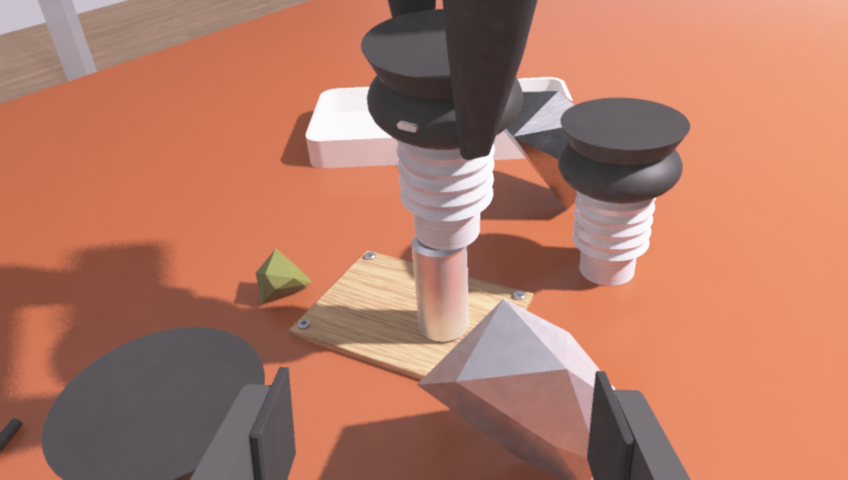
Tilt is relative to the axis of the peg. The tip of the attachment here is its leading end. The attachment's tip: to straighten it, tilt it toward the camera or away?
Toward, by 6°.
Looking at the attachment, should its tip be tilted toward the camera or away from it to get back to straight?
toward
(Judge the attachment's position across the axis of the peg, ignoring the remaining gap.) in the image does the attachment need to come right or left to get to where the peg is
left
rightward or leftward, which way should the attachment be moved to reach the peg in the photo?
leftward
